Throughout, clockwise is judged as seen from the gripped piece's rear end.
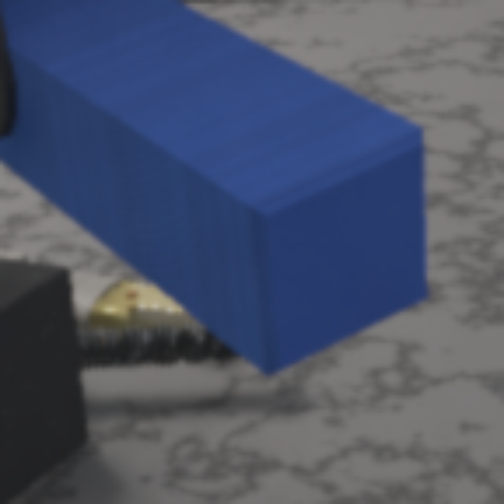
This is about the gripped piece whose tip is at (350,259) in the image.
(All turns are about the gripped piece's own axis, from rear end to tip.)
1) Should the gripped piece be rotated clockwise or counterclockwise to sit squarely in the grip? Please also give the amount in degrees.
8.9° counterclockwise
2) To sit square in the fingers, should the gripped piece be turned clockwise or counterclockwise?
counterclockwise
